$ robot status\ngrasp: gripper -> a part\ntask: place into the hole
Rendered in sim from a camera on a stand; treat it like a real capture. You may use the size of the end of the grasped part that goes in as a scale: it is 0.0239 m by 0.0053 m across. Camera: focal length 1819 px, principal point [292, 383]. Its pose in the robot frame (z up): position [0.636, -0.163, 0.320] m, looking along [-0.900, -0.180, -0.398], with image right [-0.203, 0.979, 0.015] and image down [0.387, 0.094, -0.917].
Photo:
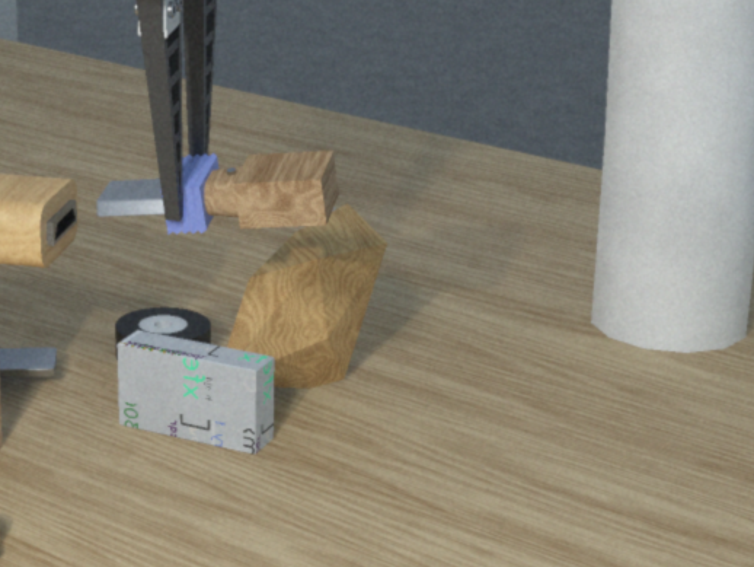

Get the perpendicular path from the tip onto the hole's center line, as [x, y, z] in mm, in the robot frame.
[-0.1, 0.0, -11.0]

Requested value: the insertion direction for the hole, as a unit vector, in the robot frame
[0.00, -1.00, 0.00]

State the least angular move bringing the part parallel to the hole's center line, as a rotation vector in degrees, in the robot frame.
[-7, 0, 0]

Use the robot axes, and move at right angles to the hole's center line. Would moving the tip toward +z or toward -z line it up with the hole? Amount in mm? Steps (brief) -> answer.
Move toward the bottom of the picture ≈ 10.4 mm, along [0.32, 0.00, -0.95]
Move away from the viewer ≈ 3.6 mm, along [-0.95, 0.00, -0.32]
z: 10.4 × -0.95 + 3.6 × -0.32 = -11.0 mm
Final answer: 11.0 mm -z

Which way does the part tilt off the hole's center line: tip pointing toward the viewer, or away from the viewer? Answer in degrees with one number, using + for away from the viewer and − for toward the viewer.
2

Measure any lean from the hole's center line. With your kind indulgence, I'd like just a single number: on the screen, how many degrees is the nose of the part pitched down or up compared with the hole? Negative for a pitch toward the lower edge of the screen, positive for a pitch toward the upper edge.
-7°

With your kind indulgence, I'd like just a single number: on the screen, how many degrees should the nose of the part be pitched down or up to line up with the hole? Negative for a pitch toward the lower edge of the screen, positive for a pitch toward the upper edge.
+7°

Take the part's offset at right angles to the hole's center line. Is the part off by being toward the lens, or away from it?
Toward the lens, 3.6 mm.

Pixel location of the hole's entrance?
[65, 222]

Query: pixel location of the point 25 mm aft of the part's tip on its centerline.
[170, 194]

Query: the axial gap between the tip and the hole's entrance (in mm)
15.4

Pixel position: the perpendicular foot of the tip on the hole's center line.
[105, 226]

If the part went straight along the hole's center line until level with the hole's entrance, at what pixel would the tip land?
[64, 194]
